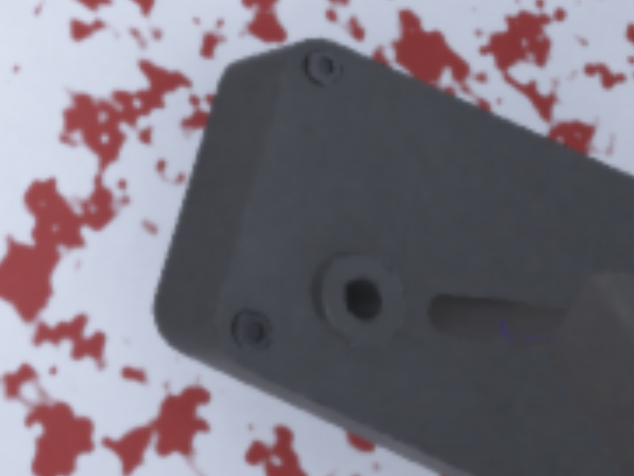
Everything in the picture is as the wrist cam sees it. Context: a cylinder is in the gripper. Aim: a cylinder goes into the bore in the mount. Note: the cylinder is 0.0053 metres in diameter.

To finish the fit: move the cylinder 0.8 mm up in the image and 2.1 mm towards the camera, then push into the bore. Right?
Yes. It's already straight, so go ahead.

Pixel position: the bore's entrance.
(365, 299)

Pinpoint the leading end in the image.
(446, 314)

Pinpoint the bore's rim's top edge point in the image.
(364, 278)

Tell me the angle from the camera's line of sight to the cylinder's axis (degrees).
34

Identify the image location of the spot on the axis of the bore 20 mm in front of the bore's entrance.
(451, 308)

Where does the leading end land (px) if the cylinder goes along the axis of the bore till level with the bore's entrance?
(379, 306)

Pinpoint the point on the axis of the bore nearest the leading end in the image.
(430, 306)
